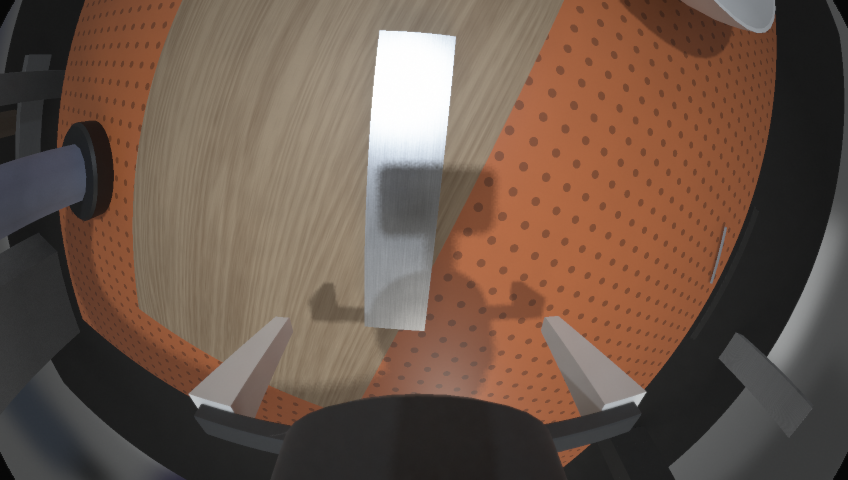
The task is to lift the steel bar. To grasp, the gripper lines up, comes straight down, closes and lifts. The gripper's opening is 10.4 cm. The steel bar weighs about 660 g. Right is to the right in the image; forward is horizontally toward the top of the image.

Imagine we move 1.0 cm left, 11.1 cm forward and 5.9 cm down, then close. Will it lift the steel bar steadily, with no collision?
No.

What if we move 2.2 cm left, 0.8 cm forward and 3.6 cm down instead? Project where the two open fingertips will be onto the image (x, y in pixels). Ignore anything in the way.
(275, 268) and (479, 269)

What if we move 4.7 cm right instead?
(403, 328) and (627, 312)
